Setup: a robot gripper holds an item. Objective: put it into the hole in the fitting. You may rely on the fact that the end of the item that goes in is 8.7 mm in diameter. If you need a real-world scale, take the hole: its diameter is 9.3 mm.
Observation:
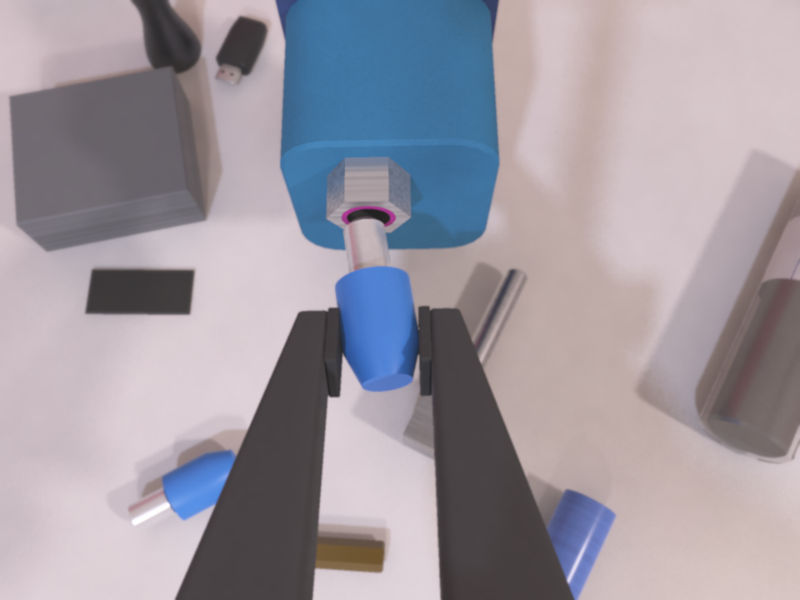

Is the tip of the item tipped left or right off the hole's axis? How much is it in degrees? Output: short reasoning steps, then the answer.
Tip at (363, 224)
30 mm back along its center line: (383, 357)
If it were straight, that would be at (362, 362)
The difference has a component of 20.4 px right
At about 5.1 px/mm, that's 20.4 / 5.1 = 4.0 mm
Its back end leans asin(4.0 / 30) = 8° that way, so its tip points left
Answer: 8° left
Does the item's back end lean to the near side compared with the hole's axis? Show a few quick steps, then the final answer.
If it were straight, the item would be seen about 65° from end-on
It's seen about 60° from end-on
Its back end leans 65 - 60 = 5° to the near side, so its tip points to the far side
Answer: Yes
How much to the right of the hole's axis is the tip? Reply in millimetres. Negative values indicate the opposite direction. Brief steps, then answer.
Tip at (363, 224), hole at (368, 217)
Gap along the axis ≈ 1.9 mm
Pushed straight in, it lands at (363, 216)
Its miss has a component of 5.4 px left
Scale that way ≈ 4.73 px/mm
Offset = 5.4 / 4.73 = 1.1 mm
Answer: -1.1
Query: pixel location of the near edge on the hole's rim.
(368, 208)
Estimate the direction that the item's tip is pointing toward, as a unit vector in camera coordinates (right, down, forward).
[-0.15, -0.90, 0.41]
